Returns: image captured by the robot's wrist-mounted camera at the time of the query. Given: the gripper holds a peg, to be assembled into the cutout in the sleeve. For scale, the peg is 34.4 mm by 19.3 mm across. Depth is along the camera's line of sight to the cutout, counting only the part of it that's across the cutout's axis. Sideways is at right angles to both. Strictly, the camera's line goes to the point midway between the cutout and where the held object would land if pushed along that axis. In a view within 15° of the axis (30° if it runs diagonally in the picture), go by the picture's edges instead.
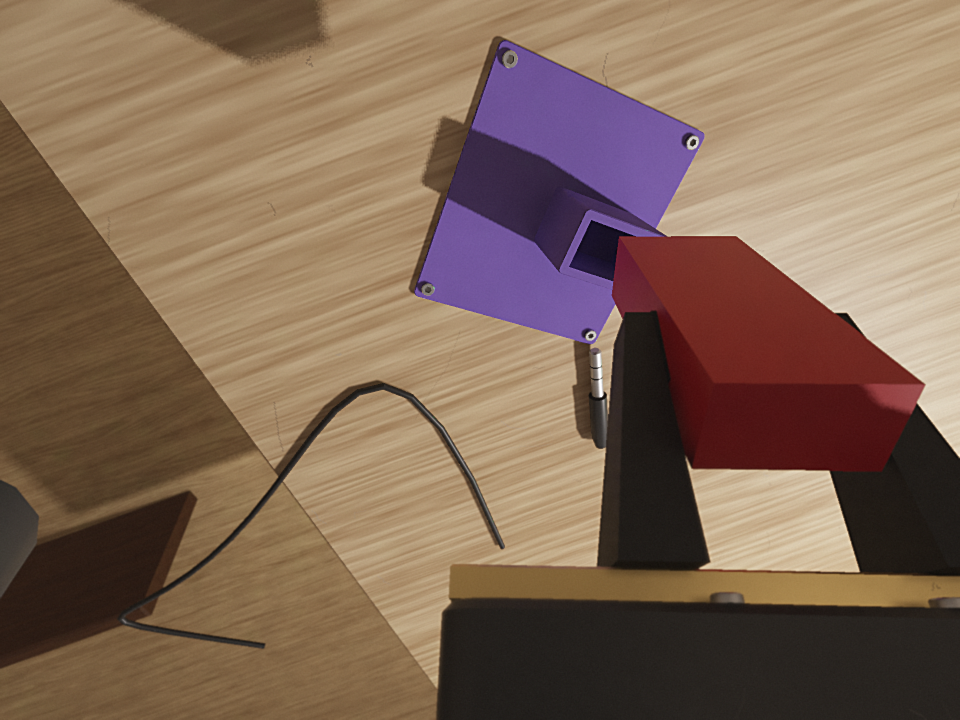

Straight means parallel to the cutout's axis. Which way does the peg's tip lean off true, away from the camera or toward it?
Away

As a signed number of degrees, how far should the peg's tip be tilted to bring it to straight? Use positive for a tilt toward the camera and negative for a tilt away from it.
+9°

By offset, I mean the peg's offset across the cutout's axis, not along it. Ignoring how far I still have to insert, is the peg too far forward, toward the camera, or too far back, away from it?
It's too far forward.

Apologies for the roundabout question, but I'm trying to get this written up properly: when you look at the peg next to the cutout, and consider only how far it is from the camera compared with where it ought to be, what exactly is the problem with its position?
It's too close to the camera

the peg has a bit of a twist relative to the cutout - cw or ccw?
ccw

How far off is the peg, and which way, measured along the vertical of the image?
8.6 mm toward the top

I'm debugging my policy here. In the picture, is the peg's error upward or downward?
Upward

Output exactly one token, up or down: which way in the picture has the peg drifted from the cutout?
up

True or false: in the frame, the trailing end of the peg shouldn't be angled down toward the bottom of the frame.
True

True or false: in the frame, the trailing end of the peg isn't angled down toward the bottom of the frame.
False
